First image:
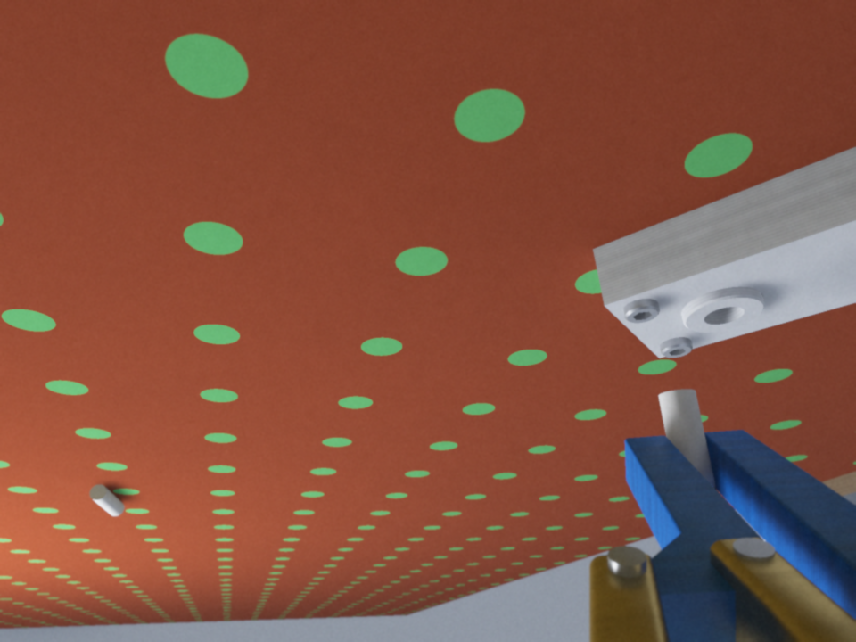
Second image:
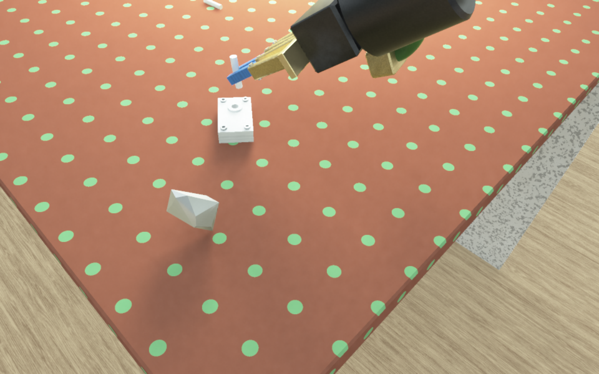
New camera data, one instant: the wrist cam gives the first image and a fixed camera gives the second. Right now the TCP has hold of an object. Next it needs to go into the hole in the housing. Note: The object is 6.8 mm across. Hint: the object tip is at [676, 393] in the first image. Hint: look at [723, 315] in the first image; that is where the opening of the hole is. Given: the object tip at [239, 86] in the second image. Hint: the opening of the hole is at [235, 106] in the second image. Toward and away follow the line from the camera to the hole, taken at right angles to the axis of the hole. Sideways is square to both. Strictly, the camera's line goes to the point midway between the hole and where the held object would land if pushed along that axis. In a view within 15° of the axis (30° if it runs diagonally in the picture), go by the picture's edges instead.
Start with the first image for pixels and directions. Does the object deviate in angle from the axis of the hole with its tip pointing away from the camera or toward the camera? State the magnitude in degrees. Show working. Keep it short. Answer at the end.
If it were straight, the object would be seen about 71° from end-on
It's seen about 78° from end-on
Its tail end leans 78 - 71 = 7° away from the camera, so its tip points toward the camera
Final answer: toward, 7 degrees
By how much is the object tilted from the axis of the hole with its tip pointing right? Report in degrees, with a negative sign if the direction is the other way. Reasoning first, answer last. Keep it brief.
Tip at [676, 393]
10 mm back along its center line: [687, 444]
If it were straight, that would be at [688, 443]
The difference has a component of 2.4 px left
At about 5.62 px/mm, that's 2.4 / 5.62 = 0.4 mm
Its tail end leans asin(0.4 / 10) = 2° that way, so its tip points right
Final answer: 2
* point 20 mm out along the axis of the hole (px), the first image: [751, 408]
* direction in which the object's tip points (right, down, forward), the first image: [-0.06, -0.94, 0.35]
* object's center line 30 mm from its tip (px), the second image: [233, 59]
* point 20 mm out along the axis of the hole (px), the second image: [233, 89]
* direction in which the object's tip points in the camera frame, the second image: [0.07, 0.73, 0.68]
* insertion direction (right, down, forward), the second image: [-0.05, 0.70, 0.72]
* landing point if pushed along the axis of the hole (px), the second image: [240, 99]
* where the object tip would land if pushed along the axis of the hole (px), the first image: [659, 323]
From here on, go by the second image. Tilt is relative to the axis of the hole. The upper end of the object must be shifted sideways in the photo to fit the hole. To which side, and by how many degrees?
Right, 7°
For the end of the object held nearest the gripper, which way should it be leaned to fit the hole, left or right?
right
